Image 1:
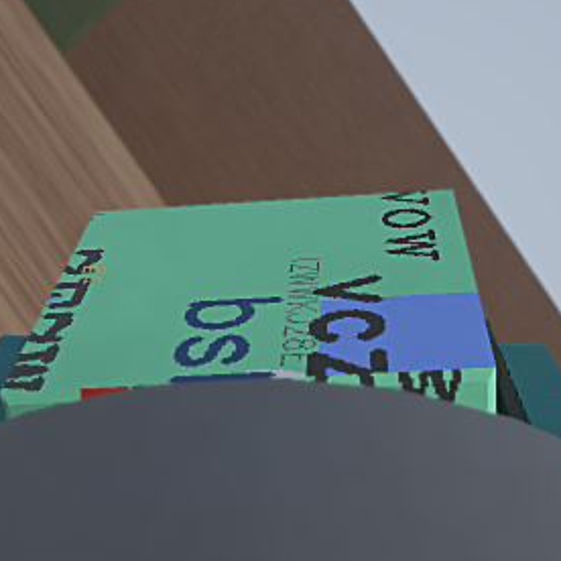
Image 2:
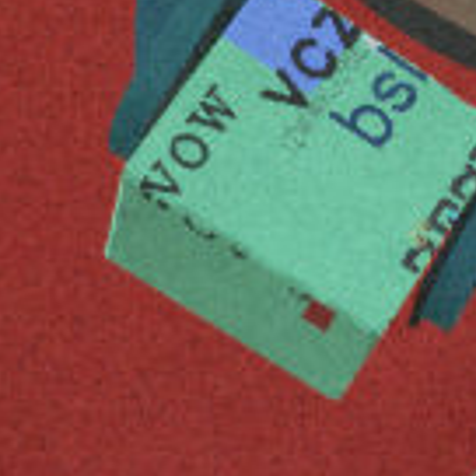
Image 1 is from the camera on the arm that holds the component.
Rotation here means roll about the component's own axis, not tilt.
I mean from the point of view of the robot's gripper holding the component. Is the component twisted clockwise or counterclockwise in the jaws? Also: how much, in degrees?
6° counterclockwise
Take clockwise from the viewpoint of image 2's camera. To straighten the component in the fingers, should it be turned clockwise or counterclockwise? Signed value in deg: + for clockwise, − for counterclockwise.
-6
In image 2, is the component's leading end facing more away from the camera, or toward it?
toward
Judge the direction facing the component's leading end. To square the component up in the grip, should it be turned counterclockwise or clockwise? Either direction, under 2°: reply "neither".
counterclockwise
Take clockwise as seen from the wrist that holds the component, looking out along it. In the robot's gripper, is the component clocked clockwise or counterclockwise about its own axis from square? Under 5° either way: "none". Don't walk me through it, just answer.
counterclockwise
